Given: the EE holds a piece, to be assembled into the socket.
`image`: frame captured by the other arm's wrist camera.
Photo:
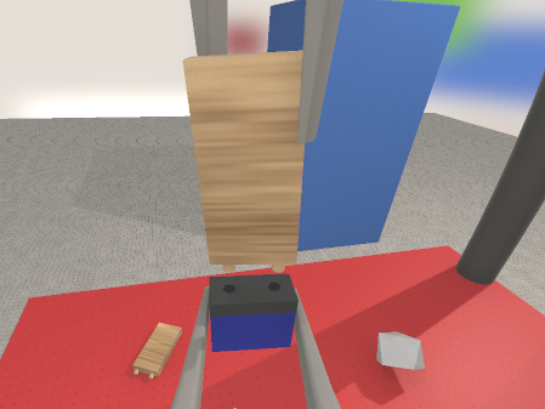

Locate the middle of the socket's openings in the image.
(252, 287)

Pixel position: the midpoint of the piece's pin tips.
(253, 269)

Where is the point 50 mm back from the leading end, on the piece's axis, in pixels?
(249, 137)

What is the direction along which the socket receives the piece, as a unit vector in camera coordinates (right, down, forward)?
[-0.02, 0.83, 0.55]

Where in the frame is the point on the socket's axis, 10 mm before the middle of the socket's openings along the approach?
(253, 268)

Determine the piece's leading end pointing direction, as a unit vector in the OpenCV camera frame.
[0.05, 0.83, 0.55]

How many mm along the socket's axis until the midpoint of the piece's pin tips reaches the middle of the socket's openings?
13 mm

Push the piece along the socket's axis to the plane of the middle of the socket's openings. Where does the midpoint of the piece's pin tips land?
(252, 293)

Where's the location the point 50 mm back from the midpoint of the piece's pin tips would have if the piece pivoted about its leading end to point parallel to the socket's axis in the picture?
(260, 137)

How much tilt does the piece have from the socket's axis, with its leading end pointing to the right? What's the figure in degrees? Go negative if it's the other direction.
4

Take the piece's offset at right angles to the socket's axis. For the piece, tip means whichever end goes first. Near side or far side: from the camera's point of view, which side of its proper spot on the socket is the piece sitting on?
Near side

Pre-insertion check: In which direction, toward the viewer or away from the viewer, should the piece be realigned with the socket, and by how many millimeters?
Away from the viewer, 4 mm

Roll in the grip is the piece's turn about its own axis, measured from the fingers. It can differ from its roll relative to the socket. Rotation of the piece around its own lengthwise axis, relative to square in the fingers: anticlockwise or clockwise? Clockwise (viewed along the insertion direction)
Anticlockwise

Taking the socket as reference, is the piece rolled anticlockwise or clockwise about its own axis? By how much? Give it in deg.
Clockwise, 9°

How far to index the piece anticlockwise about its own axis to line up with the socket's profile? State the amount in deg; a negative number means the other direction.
9

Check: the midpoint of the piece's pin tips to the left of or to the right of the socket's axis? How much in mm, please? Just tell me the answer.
0 mm
